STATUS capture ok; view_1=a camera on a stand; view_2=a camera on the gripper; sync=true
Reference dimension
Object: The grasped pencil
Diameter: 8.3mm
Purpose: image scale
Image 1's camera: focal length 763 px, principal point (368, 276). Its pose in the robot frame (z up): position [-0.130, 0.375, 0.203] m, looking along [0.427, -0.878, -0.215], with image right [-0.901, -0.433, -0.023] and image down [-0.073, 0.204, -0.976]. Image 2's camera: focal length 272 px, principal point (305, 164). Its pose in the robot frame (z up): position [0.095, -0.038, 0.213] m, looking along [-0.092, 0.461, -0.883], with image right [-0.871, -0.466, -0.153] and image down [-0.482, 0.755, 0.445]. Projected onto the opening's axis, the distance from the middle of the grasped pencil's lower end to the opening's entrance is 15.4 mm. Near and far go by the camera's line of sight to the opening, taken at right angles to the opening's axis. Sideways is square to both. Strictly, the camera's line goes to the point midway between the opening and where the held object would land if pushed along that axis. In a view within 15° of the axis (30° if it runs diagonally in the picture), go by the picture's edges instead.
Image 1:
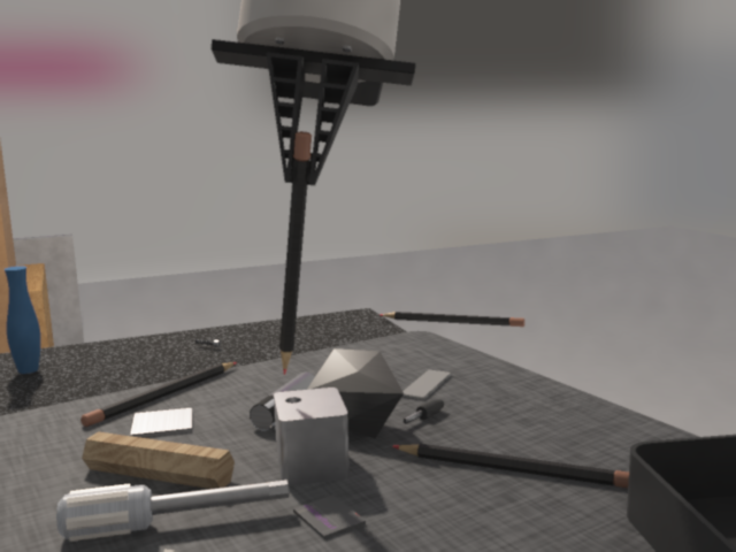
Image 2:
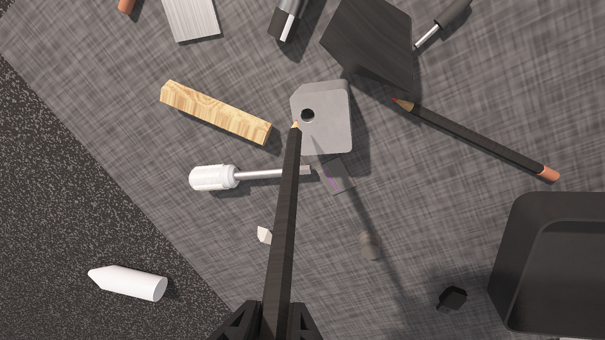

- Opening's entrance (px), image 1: (293, 400)
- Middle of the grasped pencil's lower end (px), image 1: (284, 374)
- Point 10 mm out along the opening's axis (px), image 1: (292, 383)
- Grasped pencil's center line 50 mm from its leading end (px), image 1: (290, 295)
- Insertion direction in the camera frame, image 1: [0.02, 0.98, 0.22]
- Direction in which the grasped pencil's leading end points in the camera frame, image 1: [-0.11, 0.92, 0.37]
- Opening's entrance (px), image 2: (307, 115)
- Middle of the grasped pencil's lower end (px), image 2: (296, 119)
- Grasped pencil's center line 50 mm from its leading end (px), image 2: (290, 169)
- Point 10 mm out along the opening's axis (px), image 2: (305, 120)
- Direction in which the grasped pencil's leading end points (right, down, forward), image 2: [0.02, -0.59, 0.81]
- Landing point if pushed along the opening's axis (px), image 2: (300, 113)
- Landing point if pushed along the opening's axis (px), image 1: (285, 399)
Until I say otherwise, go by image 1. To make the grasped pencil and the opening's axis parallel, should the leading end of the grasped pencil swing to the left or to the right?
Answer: Right
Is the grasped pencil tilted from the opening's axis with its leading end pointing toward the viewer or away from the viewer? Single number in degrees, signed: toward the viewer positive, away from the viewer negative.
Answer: -10
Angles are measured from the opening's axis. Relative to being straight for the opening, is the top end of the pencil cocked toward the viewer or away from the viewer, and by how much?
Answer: Toward the viewer, 10°
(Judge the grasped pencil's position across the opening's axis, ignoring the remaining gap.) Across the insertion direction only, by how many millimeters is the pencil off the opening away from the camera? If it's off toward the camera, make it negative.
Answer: +1.8 mm
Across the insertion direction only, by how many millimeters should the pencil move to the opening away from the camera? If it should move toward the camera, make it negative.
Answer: -1.8 mm
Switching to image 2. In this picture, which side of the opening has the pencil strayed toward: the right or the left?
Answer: It has strayed toward the left.
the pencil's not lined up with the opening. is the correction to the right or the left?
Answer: to the right
